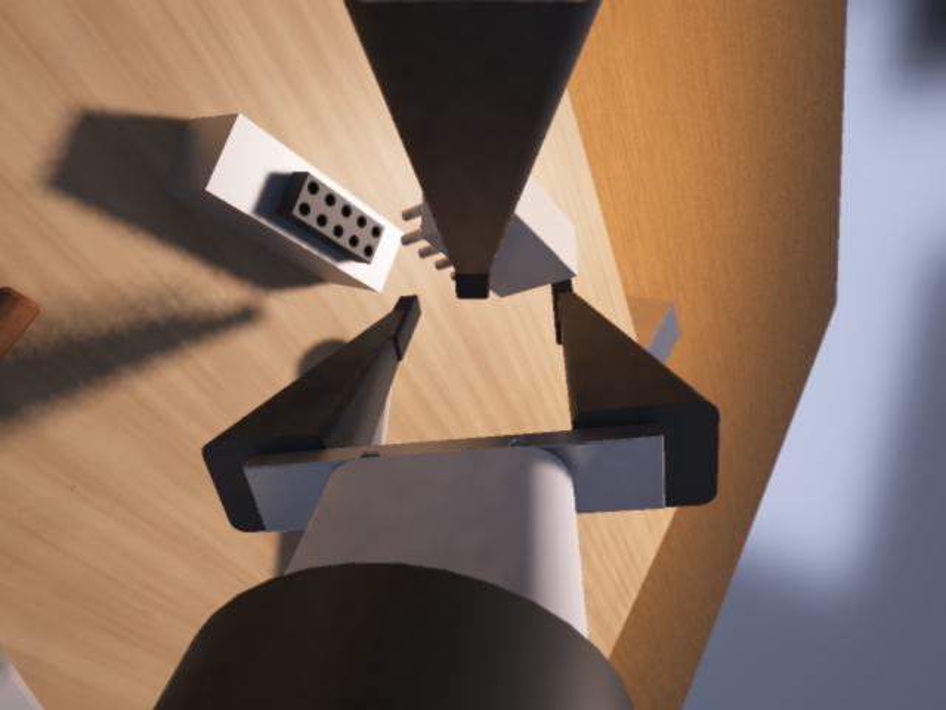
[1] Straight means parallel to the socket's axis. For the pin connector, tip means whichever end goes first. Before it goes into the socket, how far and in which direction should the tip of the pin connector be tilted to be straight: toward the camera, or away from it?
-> 10° away from the camera
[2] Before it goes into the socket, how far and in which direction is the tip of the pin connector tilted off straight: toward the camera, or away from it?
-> 10° toward the camera
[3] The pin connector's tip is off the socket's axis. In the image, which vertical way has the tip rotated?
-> Down
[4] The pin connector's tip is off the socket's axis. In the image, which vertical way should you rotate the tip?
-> Up
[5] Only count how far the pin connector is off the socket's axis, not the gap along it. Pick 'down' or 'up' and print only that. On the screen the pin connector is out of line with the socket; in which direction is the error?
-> down
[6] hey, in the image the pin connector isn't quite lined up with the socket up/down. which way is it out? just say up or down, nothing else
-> down
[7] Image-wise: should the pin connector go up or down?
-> Up
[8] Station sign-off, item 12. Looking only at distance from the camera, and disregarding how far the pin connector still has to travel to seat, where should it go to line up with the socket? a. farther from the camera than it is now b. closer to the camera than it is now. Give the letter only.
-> a
